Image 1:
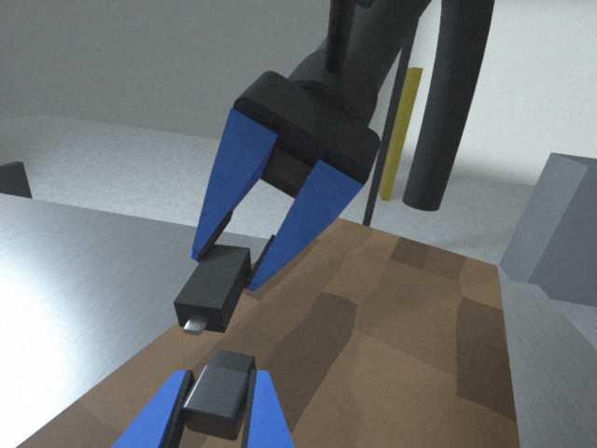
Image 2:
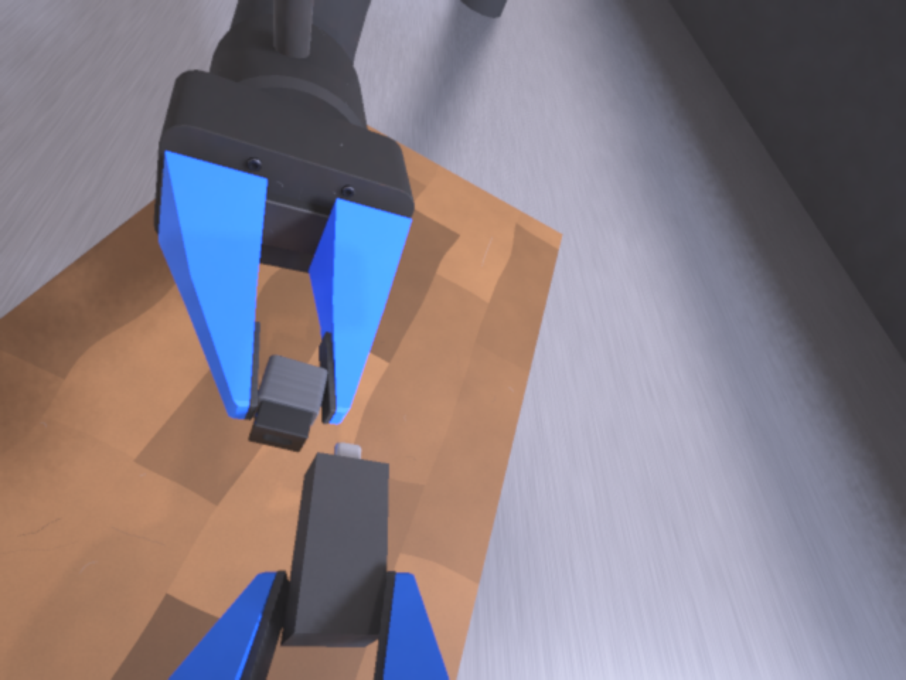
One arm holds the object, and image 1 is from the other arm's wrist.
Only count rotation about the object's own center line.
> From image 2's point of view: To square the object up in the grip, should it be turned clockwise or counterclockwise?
counterclockwise

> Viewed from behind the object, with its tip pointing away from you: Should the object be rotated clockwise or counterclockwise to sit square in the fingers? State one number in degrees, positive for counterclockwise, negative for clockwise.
26.2
